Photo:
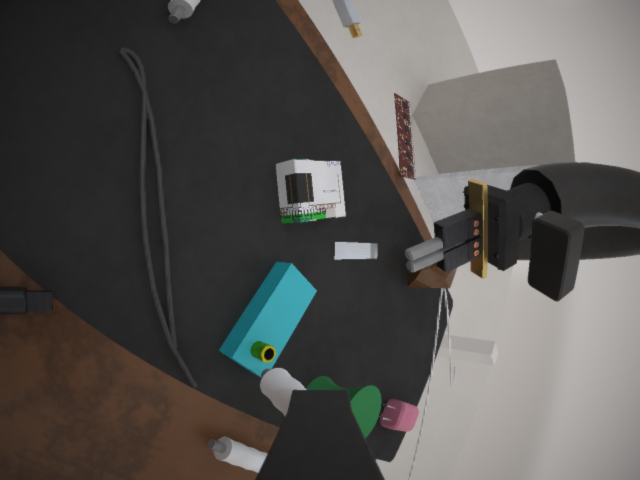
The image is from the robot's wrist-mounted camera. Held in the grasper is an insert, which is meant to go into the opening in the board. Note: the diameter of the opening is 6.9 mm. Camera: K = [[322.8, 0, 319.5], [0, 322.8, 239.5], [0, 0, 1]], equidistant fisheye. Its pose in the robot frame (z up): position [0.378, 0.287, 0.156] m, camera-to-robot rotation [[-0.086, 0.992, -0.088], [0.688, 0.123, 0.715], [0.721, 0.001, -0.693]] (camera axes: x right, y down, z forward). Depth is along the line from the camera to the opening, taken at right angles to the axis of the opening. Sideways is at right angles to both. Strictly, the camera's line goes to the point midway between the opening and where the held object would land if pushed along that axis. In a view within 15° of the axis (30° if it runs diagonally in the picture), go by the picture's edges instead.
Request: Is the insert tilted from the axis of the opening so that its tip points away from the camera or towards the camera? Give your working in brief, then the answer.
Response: Tip at (266, 373)
20 mm back along its center line: (286, 393)
If it were straight, that would be at (294, 387)
The difference has a component of 3.7 px towards the camera
At about 1.55 px/mm, that's 3.7 / 1.55 = 2.4 mm
Its tail end leans asin(2.4 / 20) = 7° that way, so its tip points away from the camera
Answer: away
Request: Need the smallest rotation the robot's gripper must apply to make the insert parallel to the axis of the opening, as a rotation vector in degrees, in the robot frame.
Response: [-11, -7, 0]
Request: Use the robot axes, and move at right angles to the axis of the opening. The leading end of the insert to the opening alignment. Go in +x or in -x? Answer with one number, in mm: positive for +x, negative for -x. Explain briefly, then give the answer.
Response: Move down in the image ≈ -9.8 mm, along [0.89, -0.46, 0.00]
Move away from the camera ≈ 5.6 mm, along [0.46, 0.89, 0.00]
x: -9.8 × 0.89 + 5.6 × 0.46 = -6.1 mm
Answer: -6.1
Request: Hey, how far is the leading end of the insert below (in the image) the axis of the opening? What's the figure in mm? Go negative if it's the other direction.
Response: 9.8
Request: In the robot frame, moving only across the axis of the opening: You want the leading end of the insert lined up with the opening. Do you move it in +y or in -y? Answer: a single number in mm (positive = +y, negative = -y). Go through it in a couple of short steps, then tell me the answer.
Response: Move down in the image ≈ -9.8 mm, along [0.89, -0.46, 0.00]
Move away from the camera ≈ 5.6 mm, along [0.46, 0.89, 0.00]
y: -9.8 × -0.46 + 5.6 × 0.89 = 9.5 mm
Answer: 9.5
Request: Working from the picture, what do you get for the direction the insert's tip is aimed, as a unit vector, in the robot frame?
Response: [-0.12, 0.19, -0.97]
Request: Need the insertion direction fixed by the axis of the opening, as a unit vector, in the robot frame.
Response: [0.00, 0.00, -1.00]
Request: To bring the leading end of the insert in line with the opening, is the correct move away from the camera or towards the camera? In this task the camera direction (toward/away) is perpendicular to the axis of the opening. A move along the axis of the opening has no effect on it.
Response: away
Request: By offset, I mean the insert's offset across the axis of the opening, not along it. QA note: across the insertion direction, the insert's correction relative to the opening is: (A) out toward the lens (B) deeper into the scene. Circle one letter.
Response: B
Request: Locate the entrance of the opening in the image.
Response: (269, 354)
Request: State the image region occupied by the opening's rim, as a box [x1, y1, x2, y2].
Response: [263, 348, 274, 360]
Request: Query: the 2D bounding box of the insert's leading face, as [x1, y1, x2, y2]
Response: [260, 368, 272, 379]
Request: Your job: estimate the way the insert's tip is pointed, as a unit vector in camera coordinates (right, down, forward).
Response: [-0.56, -0.10, 0.82]
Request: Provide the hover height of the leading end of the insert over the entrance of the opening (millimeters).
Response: 11.0
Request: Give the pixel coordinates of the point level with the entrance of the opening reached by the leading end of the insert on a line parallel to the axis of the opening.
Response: (253, 367)
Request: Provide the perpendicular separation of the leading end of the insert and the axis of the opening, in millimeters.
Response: 11.3
